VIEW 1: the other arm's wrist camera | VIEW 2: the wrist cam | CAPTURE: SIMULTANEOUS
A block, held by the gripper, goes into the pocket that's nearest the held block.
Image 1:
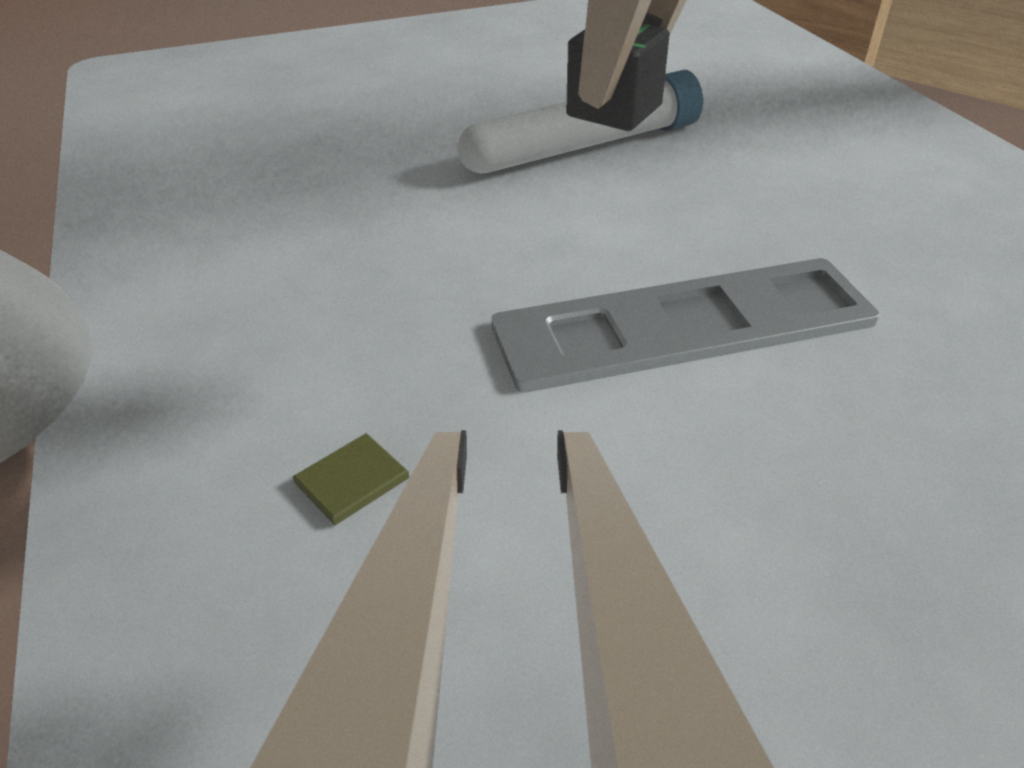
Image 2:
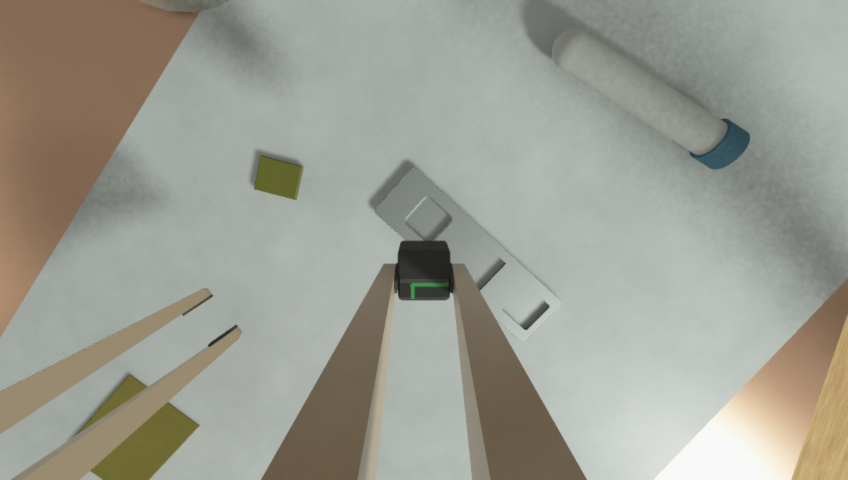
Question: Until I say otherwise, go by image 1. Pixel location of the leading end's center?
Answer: (614, 110)

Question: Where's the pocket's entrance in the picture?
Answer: (585, 331)

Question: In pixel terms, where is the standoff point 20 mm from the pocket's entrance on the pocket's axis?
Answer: (588, 284)

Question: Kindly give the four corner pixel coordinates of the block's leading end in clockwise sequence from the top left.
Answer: (567, 116), (600, 90), (660, 105), (629, 132)

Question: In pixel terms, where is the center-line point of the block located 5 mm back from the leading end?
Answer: (615, 92)

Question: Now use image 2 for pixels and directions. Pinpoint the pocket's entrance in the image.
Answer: (428, 220)

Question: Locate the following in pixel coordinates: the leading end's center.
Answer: (423, 263)

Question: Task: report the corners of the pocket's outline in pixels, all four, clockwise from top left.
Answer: (427, 196), (452, 219), (429, 243), (404, 221)

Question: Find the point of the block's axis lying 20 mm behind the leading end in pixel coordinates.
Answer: (424, 275)

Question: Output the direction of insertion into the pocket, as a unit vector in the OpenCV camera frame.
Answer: [-0.03, -0.19, 0.98]

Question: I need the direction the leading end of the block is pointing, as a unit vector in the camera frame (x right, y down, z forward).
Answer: [-0.01, -0.18, 0.98]

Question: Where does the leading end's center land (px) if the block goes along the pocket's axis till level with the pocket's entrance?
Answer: (420, 230)

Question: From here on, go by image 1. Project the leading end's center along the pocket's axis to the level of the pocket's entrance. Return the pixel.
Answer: (595, 346)

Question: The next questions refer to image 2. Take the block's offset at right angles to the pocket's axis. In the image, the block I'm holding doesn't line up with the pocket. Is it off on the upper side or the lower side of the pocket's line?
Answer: lower

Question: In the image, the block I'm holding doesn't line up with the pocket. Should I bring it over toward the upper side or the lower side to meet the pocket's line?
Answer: upper

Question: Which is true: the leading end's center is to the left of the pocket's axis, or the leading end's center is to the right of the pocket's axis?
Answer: left

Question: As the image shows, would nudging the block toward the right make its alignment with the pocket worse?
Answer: No

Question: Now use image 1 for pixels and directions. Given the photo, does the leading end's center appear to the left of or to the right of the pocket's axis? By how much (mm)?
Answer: right, 3.8 mm

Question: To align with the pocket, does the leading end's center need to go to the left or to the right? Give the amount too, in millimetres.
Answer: left, 3.8 mm
